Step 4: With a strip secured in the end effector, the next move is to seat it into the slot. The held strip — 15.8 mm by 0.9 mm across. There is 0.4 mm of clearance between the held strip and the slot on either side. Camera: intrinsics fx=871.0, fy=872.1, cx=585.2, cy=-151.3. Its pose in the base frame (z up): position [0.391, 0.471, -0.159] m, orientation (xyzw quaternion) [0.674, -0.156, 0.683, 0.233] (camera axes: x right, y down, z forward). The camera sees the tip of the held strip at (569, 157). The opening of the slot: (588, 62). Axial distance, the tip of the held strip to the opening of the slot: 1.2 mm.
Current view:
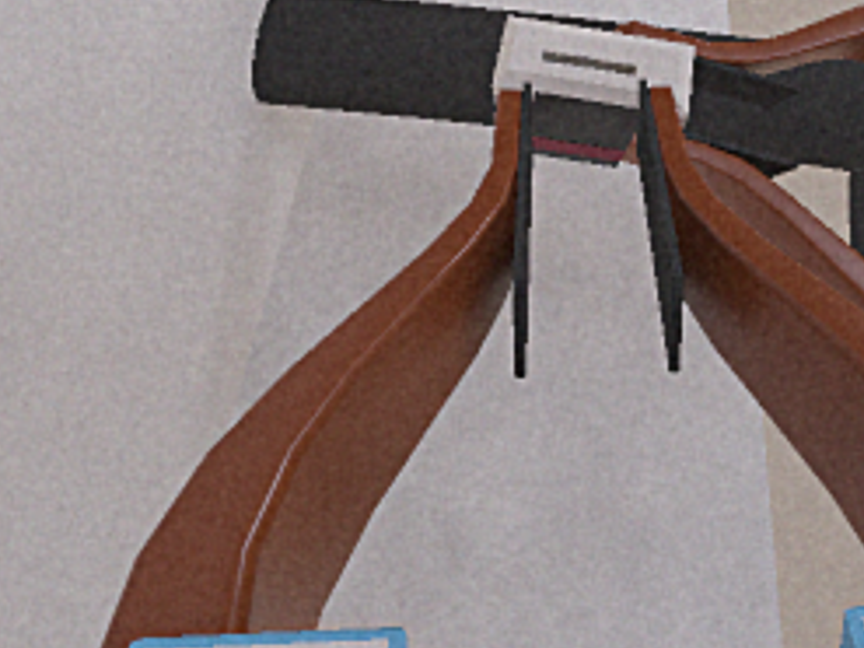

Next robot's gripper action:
Tilt the strip's back end 6° left, pivoting on its leading end. Twist it 2° clockwise, as seen from its back end. Shift the strip 2.6 mm right and 16.6 mm away from the camera. Then push it straight in.

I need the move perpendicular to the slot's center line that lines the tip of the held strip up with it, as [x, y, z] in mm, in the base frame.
[15.2, 7.0, 2.2]

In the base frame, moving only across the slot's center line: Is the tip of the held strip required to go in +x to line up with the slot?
Yes

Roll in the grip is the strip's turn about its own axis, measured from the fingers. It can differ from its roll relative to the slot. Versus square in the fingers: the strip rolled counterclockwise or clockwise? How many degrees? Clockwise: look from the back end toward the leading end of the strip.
Clockwise, 9°
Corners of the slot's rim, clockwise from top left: (543, 50), (636, 65), (634, 75), (541, 59)
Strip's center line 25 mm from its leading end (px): (587, 111)
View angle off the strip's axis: 15°
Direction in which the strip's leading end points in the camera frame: [-0.12, 0.55, 0.83]
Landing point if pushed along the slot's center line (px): (569, 159)
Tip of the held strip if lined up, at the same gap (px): (588, 60)
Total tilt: 6°
